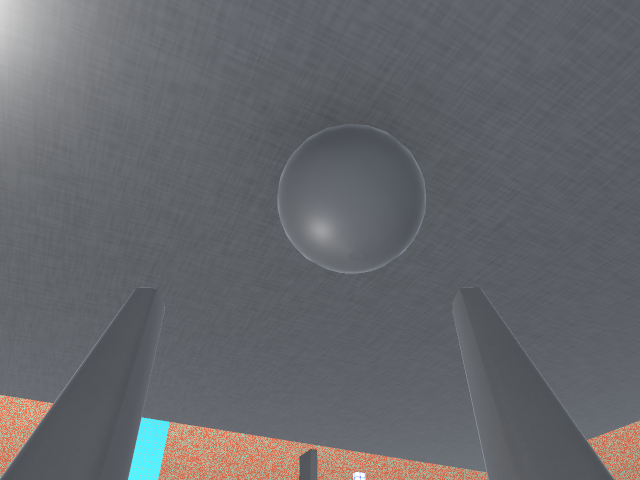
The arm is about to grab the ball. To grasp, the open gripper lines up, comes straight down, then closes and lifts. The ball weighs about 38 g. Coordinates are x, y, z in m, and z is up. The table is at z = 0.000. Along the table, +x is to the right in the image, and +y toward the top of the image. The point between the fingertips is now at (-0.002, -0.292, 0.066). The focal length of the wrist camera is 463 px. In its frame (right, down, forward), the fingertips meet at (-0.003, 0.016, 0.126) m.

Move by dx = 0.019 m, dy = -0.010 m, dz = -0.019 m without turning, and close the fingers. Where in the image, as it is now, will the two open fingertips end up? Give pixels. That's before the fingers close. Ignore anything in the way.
(242, 263) and (494, 263)

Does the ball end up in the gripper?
No
